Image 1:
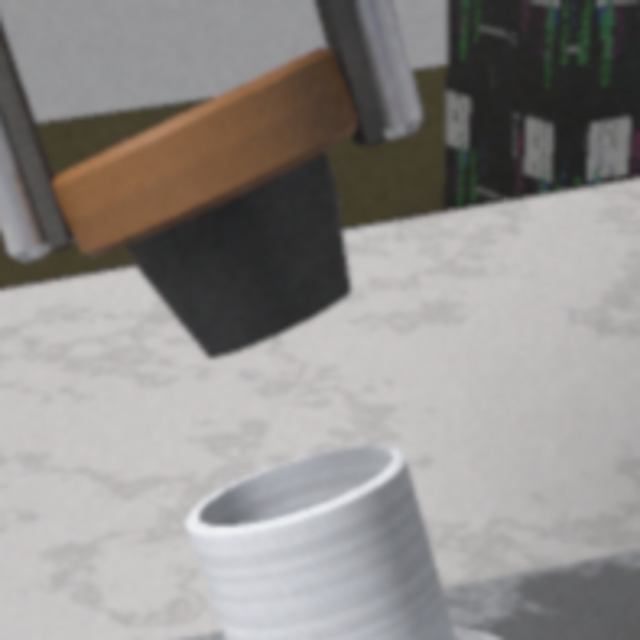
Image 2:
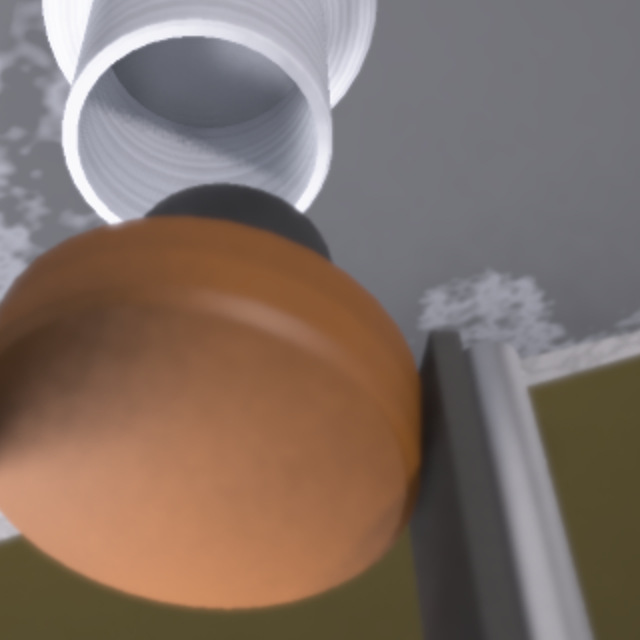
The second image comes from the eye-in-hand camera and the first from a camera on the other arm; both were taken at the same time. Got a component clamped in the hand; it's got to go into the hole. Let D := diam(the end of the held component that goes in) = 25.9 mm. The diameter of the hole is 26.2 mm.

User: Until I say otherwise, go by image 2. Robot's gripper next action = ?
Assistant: Swing the component's tail end 7 deg to the right, pivoting on its leading end. Move the component 4.2 mm to the left. Then guide it straight in.
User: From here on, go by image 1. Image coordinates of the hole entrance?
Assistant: (294, 486)
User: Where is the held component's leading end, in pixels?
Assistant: (279, 323)
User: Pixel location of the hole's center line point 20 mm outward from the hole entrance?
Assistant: (246, 334)
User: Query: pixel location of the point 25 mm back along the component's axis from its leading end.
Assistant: (191, 124)
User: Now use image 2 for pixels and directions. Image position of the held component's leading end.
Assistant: (230, 271)
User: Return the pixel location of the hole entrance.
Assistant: (196, 149)
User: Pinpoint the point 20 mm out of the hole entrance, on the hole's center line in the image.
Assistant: (186, 266)
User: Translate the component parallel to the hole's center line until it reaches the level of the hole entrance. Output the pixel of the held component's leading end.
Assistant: (235, 152)
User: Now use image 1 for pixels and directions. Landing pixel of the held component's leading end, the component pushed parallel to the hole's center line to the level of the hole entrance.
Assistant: (325, 476)
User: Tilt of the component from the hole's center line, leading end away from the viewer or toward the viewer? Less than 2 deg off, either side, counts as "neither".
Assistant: neither
